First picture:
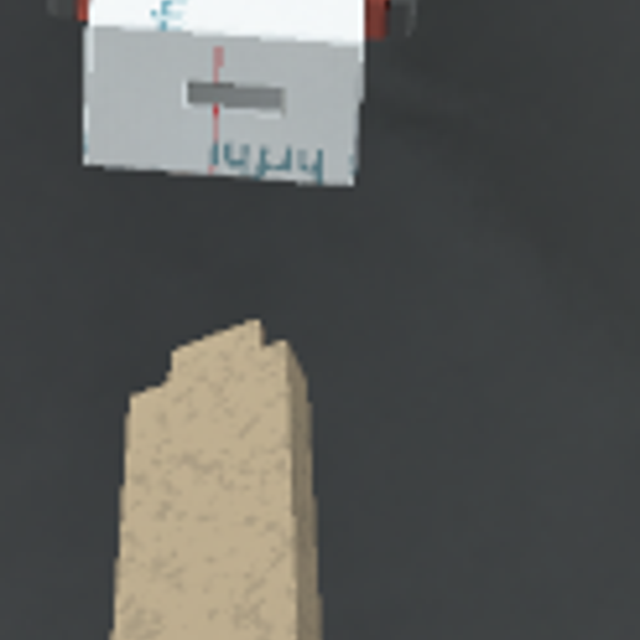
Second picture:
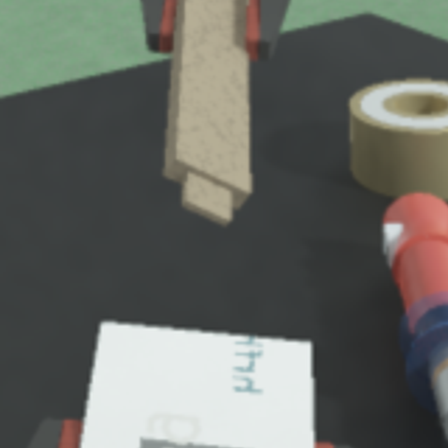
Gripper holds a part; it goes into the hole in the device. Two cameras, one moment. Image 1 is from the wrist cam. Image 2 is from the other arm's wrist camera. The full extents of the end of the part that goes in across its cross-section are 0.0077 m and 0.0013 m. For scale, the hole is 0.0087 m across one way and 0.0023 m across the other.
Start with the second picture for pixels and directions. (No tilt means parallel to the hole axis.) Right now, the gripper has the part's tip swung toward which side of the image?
Right

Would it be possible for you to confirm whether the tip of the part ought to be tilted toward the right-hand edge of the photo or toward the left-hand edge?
It ought to be tilted toward the left-hand edge.

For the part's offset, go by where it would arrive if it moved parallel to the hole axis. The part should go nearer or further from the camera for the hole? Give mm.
Nearer, 4.2 mm.

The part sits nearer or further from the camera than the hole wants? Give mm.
Further, 4.2 mm.
